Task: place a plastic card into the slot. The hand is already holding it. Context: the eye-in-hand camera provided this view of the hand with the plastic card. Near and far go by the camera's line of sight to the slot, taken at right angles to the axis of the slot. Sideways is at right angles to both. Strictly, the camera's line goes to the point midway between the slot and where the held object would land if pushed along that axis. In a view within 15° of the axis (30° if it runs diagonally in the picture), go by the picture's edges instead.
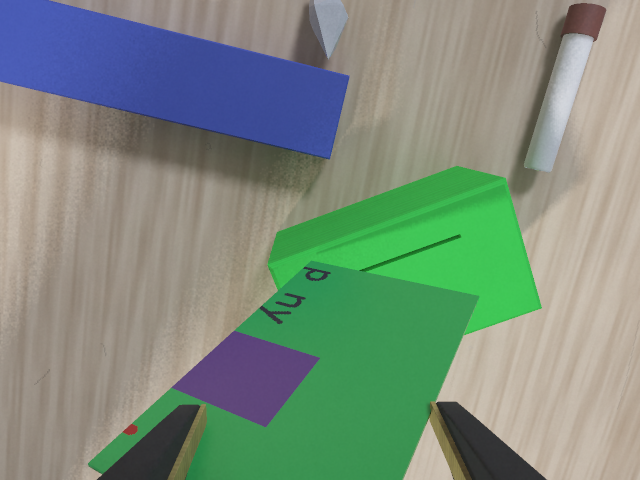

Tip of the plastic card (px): (388, 277)
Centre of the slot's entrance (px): (384, 263)
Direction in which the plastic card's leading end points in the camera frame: [0.48, -0.40, 0.78]
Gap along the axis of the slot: 16.1 mm
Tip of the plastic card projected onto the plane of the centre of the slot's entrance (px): (380, 263)
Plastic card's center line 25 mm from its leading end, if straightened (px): (404, 308)
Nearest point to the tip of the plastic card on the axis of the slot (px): (392, 277)

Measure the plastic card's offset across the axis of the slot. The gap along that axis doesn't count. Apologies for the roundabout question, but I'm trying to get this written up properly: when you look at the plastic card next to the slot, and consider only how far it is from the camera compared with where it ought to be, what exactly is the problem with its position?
It's too close to the camera

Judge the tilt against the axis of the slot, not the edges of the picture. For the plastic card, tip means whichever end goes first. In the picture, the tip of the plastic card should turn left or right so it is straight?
left

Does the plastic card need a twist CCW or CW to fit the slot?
It needs a 20° twist CCW.

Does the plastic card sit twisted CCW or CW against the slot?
It sits twisted 20° CW.
